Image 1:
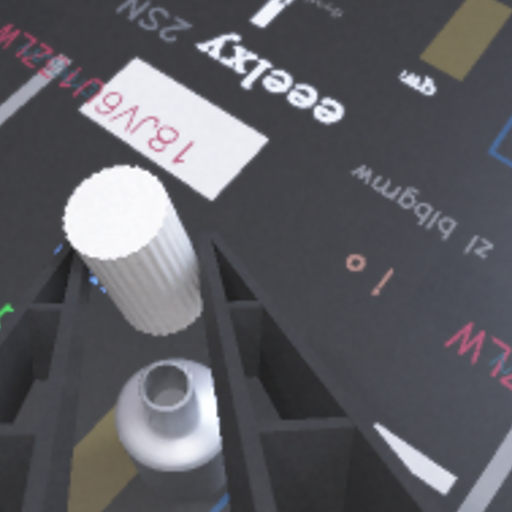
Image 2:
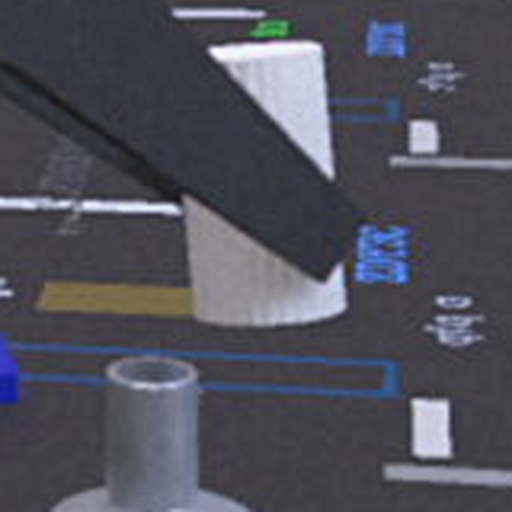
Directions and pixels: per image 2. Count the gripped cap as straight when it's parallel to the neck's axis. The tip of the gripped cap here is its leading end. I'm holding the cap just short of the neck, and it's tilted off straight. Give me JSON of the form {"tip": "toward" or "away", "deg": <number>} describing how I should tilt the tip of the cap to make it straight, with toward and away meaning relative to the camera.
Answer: {"tip": "away", "deg": 8}
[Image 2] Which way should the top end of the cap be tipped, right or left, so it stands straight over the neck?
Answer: It should be tipped right.
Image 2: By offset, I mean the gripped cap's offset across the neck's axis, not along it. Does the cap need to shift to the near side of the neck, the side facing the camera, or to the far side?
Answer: near
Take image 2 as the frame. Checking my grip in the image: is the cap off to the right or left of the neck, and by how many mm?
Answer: Right, 13 mm
